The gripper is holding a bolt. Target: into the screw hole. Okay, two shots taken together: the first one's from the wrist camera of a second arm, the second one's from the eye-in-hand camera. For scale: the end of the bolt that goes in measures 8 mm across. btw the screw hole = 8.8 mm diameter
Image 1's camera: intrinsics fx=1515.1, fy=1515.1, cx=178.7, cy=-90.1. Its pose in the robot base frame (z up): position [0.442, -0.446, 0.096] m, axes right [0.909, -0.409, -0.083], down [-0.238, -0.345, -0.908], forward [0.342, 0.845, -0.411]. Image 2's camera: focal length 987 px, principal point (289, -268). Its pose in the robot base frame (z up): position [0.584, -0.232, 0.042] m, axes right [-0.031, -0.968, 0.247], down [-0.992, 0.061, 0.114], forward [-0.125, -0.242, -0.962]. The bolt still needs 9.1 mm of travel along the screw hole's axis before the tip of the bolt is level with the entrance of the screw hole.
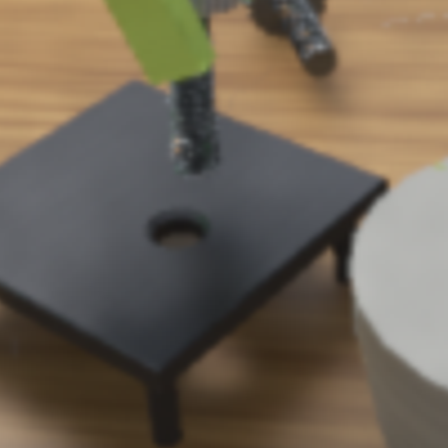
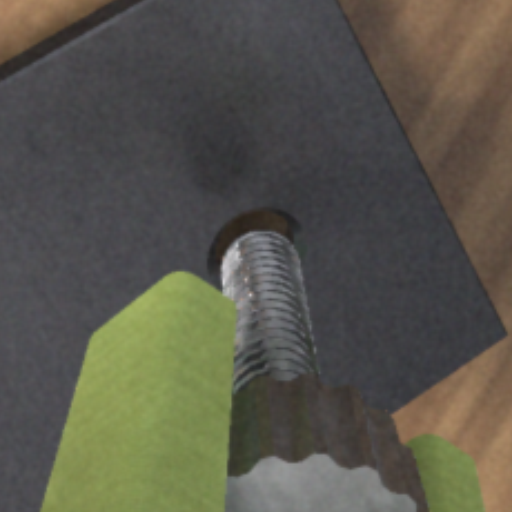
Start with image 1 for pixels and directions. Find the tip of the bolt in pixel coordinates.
(197, 168)
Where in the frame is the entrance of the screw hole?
(177, 227)
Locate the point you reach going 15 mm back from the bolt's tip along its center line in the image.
(191, 83)
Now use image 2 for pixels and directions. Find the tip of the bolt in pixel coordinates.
(260, 267)
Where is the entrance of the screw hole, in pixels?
(257, 255)
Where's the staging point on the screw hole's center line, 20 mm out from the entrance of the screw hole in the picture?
(306, 396)
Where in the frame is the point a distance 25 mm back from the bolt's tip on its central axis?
(280, 465)
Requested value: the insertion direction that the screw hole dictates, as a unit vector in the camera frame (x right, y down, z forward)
[-0.25, -0.11, 0.96]
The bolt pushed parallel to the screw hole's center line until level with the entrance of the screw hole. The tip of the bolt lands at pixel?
(242, 213)
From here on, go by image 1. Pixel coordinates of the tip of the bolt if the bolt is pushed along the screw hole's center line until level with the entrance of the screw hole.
(201, 213)
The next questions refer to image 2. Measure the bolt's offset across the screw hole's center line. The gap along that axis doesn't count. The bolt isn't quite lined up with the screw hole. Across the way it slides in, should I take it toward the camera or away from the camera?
away
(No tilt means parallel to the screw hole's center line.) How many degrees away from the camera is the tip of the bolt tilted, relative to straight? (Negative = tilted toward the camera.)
7.1°
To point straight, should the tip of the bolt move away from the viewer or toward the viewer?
toward
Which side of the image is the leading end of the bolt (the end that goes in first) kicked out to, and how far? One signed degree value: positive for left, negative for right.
-7.6°
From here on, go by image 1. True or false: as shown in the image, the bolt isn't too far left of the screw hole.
True
